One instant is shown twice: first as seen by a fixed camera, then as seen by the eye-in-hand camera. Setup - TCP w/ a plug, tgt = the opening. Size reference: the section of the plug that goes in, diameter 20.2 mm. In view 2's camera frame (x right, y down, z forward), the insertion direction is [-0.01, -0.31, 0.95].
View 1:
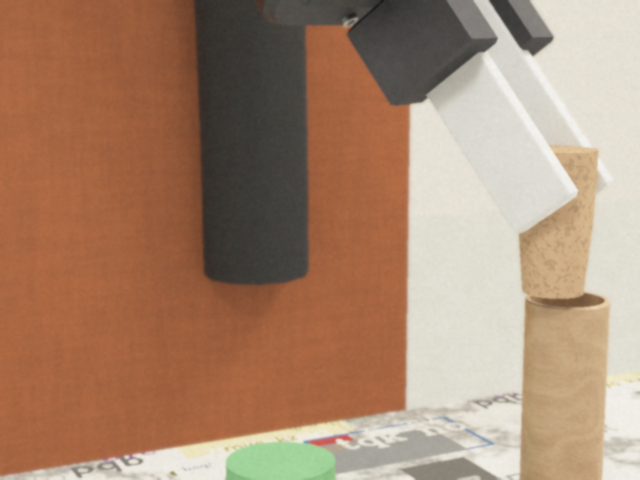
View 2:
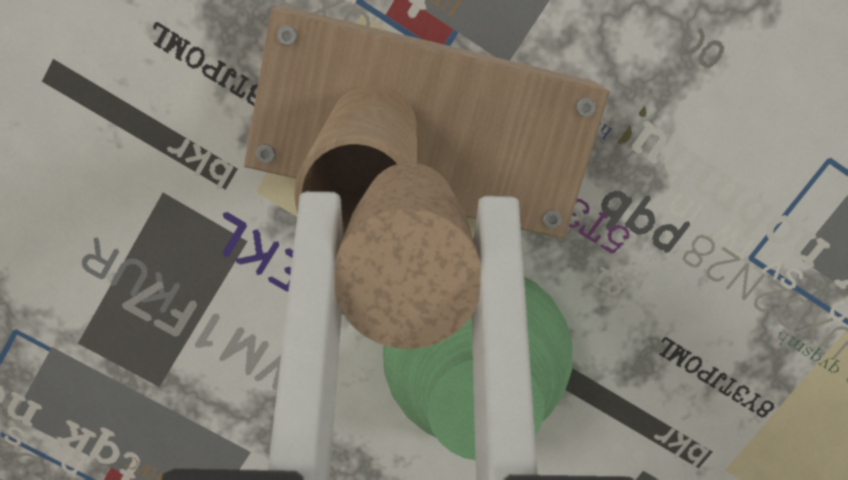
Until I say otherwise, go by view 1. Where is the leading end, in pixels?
[552, 291]
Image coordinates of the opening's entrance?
[567, 298]
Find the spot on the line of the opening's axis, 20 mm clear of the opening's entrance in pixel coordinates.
[570, 228]
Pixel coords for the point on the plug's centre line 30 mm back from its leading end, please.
[556, 182]
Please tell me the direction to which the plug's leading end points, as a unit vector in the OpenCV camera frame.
[0.00, 0.98, 0.17]
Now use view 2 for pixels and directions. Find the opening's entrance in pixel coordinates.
[355, 197]
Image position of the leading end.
[409, 205]
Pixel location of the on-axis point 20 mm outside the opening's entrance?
[347, 228]
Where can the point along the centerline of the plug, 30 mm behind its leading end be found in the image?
[408, 259]
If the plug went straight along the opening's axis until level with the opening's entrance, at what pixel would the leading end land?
[410, 200]
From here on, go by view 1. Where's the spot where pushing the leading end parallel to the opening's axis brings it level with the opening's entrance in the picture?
[552, 306]
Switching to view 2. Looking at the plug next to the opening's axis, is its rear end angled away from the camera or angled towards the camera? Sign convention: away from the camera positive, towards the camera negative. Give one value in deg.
0
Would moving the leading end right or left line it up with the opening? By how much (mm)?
Left, 10.4 mm
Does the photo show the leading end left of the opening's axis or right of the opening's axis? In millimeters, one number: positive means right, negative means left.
10.4
